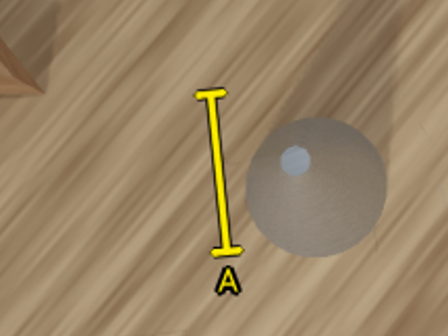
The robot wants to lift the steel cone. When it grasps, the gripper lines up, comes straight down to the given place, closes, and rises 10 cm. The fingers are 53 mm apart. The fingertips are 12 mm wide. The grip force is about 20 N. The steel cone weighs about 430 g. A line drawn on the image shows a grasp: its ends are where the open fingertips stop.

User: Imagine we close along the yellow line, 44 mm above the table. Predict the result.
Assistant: The fingers miss it, and close on air.
